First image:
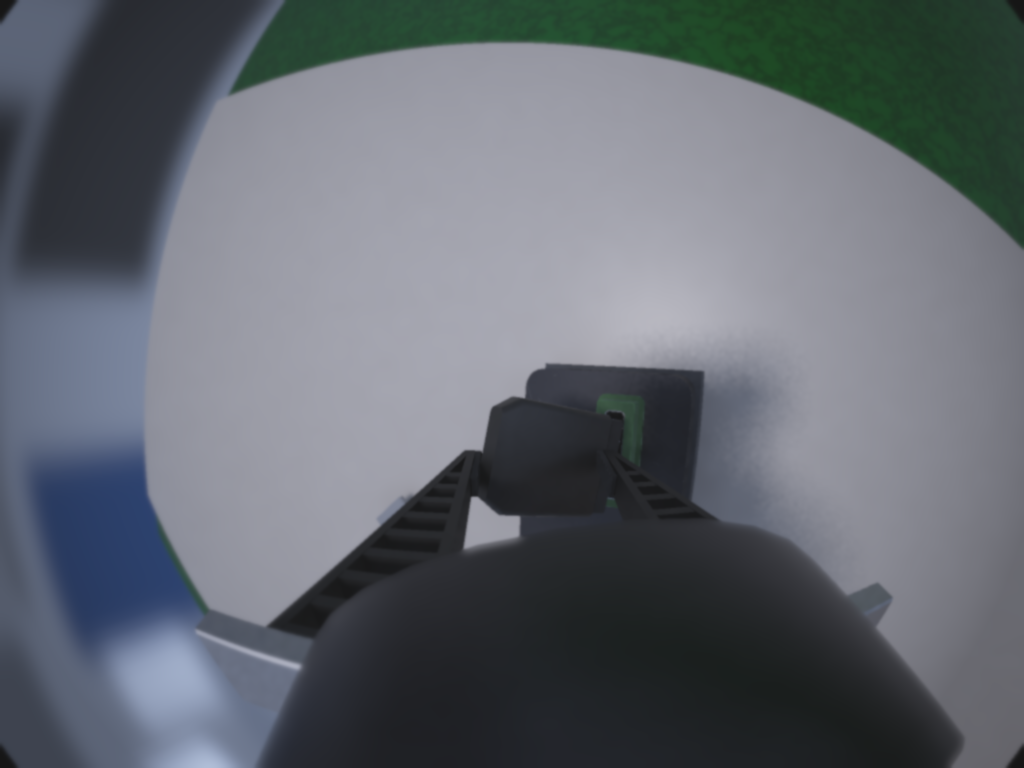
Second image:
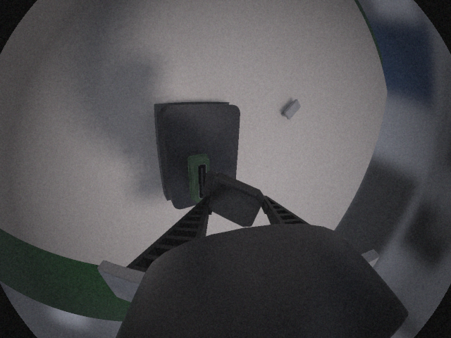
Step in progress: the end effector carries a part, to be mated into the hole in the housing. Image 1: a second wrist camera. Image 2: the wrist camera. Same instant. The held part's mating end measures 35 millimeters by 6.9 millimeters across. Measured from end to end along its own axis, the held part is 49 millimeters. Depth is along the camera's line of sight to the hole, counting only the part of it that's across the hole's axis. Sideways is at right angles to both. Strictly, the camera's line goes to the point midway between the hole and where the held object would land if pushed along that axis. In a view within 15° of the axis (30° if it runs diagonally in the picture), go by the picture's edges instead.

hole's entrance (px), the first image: x=611, y=455
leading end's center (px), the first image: x=608, y=466
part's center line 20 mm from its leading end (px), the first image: x=565, y=462
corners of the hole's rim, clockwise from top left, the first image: x=605, y=410, x=624, y=412, x=616, y=498, x=599, y=496
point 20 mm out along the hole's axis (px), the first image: x=595, y=467
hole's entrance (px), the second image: x=202, y=182
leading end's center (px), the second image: x=205, y=187
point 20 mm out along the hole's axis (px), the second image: x=212, y=192
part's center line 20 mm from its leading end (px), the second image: x=226, y=197
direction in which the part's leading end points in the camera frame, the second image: [-0.88, -0.38, 0.29]
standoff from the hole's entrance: 12.4 mm
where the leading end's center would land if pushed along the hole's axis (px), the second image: x=200, y=181
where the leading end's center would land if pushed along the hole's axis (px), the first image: x=617, y=459
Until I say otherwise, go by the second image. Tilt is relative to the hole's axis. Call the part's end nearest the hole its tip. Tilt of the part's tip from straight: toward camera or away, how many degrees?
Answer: Toward, 29°
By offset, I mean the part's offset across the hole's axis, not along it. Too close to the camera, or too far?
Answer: Too close.
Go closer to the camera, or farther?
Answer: Farther.
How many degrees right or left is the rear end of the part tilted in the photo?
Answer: 20° right.
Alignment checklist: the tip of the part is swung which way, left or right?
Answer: left
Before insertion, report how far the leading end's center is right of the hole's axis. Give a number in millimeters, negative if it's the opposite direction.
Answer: -1.4
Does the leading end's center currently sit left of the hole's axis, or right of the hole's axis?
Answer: left
